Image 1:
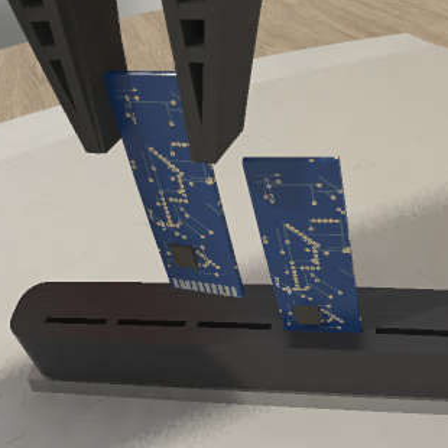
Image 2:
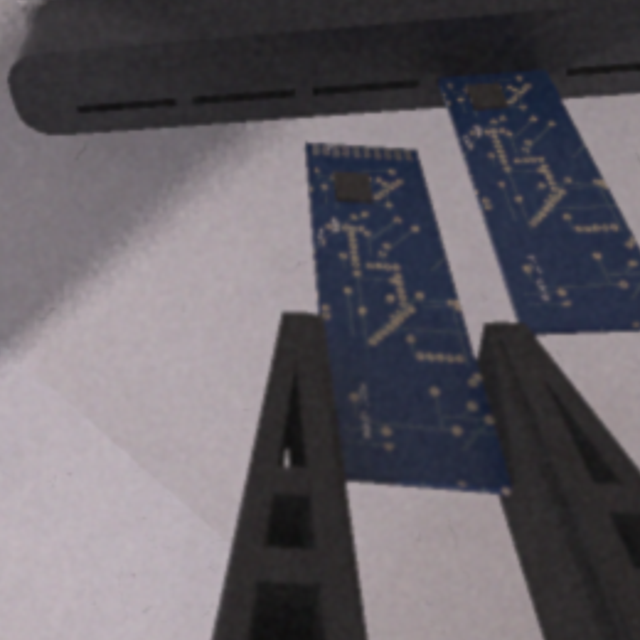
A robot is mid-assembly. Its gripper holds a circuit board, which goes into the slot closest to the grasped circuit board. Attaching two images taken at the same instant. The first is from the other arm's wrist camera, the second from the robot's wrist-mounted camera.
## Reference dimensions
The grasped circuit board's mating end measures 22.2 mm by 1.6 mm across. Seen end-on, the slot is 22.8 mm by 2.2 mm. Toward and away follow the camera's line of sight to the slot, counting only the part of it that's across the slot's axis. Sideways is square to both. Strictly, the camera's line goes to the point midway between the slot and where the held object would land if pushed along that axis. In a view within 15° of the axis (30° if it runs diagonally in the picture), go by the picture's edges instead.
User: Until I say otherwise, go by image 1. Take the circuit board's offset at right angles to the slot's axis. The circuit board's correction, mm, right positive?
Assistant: 3.6 mm
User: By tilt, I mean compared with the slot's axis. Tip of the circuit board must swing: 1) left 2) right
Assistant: 2
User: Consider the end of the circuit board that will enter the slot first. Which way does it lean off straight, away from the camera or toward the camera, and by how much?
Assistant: Toward the camera, 3°
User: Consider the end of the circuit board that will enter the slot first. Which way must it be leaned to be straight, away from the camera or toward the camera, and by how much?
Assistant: Away from the camera, 3°
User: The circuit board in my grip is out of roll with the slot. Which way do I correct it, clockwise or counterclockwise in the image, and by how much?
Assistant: Counterclockwise, by 9°.
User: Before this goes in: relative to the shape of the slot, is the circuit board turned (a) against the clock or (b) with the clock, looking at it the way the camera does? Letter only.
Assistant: b
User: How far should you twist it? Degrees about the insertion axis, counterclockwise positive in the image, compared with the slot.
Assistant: +9
